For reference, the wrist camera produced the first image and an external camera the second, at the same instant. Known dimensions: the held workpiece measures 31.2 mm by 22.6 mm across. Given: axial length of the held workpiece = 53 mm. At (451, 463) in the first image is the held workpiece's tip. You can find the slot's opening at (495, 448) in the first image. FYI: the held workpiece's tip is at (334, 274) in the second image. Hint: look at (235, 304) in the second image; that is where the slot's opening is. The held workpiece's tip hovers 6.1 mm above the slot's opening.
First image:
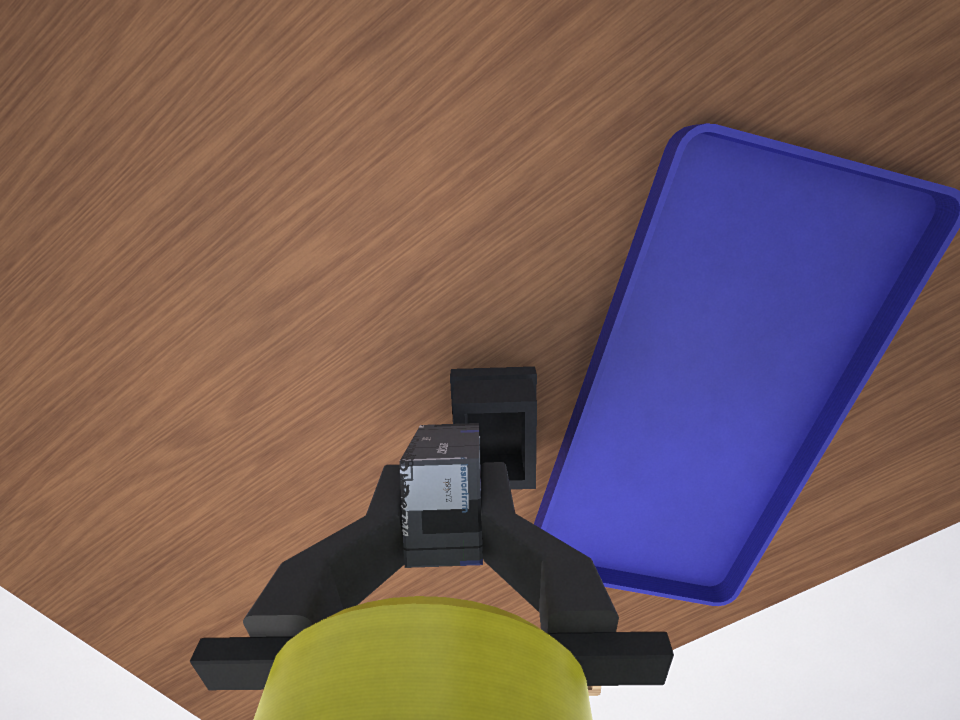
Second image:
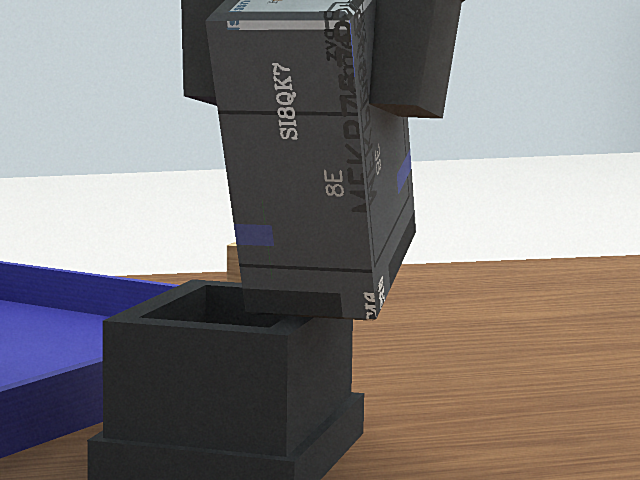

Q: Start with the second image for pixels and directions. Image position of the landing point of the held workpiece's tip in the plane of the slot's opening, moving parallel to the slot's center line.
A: (334, 309)
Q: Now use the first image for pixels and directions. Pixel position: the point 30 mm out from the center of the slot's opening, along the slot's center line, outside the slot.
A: (498, 496)
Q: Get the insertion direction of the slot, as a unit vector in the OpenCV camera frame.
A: [0.00, -0.39, 0.92]
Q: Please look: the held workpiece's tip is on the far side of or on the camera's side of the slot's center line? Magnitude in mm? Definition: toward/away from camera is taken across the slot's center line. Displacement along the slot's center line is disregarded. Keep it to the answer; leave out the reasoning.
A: 3.3 mm to the far side
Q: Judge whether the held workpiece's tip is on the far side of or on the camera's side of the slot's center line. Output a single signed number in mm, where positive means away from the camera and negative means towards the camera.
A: 3.3
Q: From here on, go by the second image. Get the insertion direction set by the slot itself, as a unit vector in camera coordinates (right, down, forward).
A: [-0.02, 0.99, 0.15]
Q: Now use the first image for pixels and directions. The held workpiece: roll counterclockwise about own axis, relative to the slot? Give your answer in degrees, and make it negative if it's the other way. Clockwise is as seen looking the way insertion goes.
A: 0.0
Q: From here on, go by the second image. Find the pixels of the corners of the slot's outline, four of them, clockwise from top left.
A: (138, 317), (205, 284), (323, 293), (269, 327)
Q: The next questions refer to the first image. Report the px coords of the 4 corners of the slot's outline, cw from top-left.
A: (464, 413), (525, 412), (524, 480), (468, 481)
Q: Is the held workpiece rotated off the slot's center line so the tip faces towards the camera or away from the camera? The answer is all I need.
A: away
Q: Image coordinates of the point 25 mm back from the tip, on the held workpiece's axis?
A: (447, 483)
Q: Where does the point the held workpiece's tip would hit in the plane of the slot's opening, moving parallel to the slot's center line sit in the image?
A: (452, 454)
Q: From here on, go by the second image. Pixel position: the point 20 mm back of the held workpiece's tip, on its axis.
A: (324, 171)
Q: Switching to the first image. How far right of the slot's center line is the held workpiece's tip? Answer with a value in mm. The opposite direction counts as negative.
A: -17.4
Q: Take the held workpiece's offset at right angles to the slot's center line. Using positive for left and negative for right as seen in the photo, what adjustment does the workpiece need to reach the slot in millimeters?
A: -17.4 mm
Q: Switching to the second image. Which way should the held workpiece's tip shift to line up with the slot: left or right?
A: left
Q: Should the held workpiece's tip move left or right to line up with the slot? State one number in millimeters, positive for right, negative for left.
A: -17.5
